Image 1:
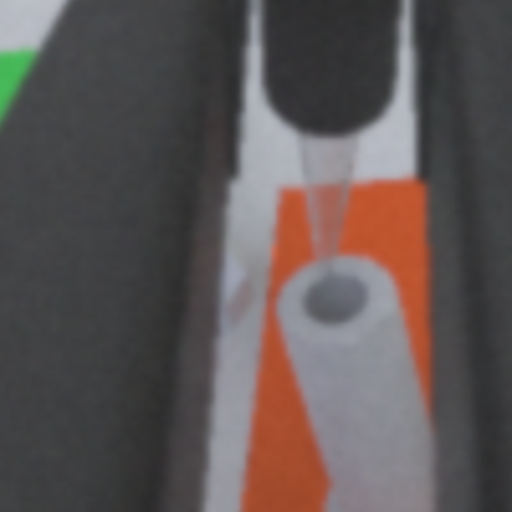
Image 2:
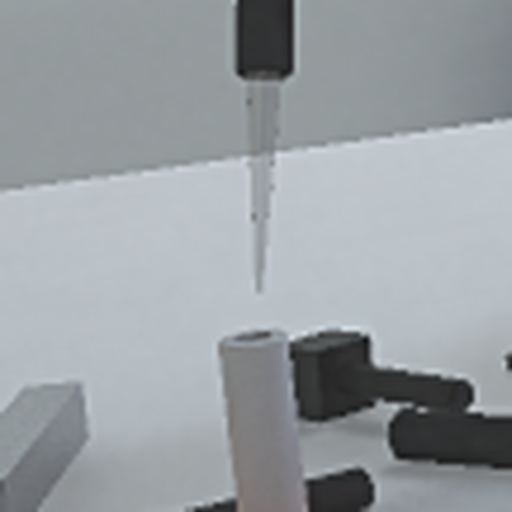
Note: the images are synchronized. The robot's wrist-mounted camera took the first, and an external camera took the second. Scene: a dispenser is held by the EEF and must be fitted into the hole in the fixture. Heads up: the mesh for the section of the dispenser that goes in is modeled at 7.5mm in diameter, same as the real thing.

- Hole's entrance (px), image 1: (335, 298)
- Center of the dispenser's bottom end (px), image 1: (325, 272)
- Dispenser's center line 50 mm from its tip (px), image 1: (330, 60)
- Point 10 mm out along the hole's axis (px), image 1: (320, 246)
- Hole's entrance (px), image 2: (252, 337)
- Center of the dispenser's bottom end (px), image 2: (258, 290)
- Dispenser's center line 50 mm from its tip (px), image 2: (264, 55)
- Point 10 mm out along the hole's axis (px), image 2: (247, 289)
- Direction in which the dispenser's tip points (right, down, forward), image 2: [0.01, 0.97, -0.23]
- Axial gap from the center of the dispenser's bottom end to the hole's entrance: 9 mm
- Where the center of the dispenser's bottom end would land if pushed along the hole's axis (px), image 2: (263, 333)
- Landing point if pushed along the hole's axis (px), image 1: (339, 319)

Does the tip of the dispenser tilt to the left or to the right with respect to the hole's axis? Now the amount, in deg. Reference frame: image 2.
Left, 8 degrees

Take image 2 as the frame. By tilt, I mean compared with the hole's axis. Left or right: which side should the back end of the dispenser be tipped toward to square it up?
Left

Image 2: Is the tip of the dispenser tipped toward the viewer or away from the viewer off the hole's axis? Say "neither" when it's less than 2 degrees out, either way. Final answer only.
Toward

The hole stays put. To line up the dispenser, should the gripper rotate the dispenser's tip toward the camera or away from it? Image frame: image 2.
Rotate the tip 19° away from the camera.

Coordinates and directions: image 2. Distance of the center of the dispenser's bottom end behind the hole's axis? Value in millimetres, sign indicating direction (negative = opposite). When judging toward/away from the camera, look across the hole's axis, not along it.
+2

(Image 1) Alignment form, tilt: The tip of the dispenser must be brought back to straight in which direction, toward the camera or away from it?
The tip must be brought back 19° toward the camera.

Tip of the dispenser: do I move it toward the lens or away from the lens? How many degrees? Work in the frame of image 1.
Toward the lens, 19°

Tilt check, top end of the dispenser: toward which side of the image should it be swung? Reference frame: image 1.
Left

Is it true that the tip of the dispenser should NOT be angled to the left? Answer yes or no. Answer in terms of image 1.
yes
